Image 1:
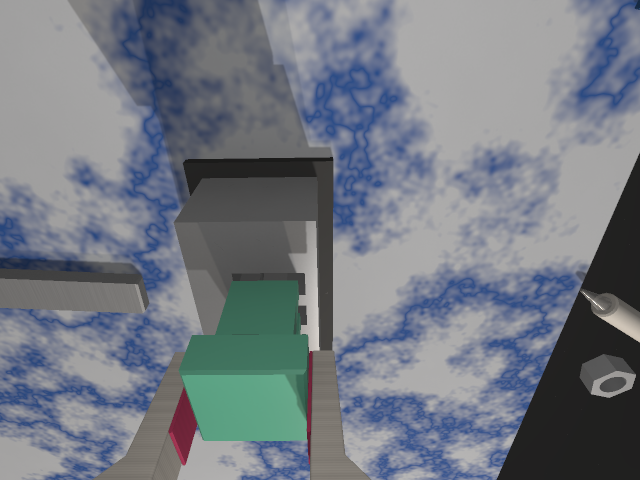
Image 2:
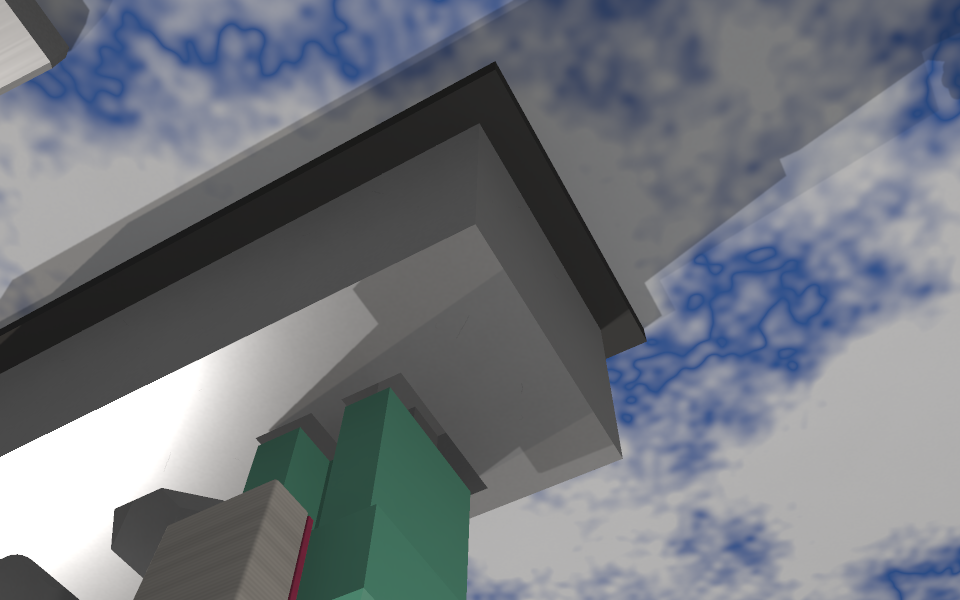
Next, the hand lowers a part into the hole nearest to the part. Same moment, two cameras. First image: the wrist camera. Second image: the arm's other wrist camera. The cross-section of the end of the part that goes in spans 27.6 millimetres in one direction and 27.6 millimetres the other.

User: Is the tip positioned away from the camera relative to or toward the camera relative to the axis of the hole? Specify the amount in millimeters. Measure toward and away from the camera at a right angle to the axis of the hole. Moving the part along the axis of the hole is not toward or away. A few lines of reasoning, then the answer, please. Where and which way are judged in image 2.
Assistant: Image 2: tip at (366, 465), hole at (373, 463)
Image 1: tip at (268, 303), hole at (271, 300)
Let g be the gap along the axis, d the offset away from image 2's camera, and s the offset to the right in image 2
s ≈ -1.2 mm
In image 2 it looks 0.4 mm out along the axis: 0.69 g + 0.73 d = 0.4
In image 1 it looks -1.1 mm across the axis (right is positive): 0.88 d + 0.47 s = -1.1
Solving: g = 1.2 mm, d = -0.6 mm
Final answer: 0.6 mm toward
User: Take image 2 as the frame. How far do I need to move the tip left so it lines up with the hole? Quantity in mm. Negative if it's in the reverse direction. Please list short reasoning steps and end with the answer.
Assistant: Tip at (366, 465), hole at (373, 463)
Gap along the axis ≈ 1.3 mm
Pushed straight in, it lands at (367, 460)
Its miss has a component of 6.7 px left
Scale that way ≈ 5.51 px/mm
Offset = 6.7 / 5.51 = 1.2 mm
Final answer: -1.2
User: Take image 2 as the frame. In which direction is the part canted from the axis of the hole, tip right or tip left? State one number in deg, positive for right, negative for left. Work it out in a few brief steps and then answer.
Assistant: Tip at (366, 465)
20 mm back along its center line: (351, 549)
If it were straight, that would be at (352, 550)
The difference has a component of 0.4 px left
At about 6.19 px/mm, that's 0.4 / 6.19 = 0.1 mm
Its back end leans asin(0.1 / 20) = 0° that way
Final answer: 0
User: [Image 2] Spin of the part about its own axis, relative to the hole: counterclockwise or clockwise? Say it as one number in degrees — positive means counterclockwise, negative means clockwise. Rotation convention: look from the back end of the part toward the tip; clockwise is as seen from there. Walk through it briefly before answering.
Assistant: Across its tip, its midline runs from (308, 489) to (427, 439)
Matched to the hole, that would run from (308, 489) to (427, 439)
So it's rolled about 0°
Final answer: 0
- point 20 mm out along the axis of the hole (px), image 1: (265, 335)
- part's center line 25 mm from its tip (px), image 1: (260, 348)
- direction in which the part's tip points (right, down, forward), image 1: [0.01, -0.55, 0.83]
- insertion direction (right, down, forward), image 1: [0.00, -0.55, 0.84]
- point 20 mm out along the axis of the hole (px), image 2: (360, 547)
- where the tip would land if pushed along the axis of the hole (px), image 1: (268, 301)
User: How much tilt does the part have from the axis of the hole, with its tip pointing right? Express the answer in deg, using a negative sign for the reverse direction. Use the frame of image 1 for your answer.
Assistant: 0
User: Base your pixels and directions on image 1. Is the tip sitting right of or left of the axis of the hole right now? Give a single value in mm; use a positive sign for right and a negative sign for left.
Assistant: -1.1
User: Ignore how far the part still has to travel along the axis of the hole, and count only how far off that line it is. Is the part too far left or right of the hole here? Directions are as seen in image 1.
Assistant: left
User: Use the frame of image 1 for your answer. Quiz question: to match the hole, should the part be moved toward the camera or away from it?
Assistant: Toward it
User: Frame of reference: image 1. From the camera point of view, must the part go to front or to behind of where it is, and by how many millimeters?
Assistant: To front, 0.8 mm
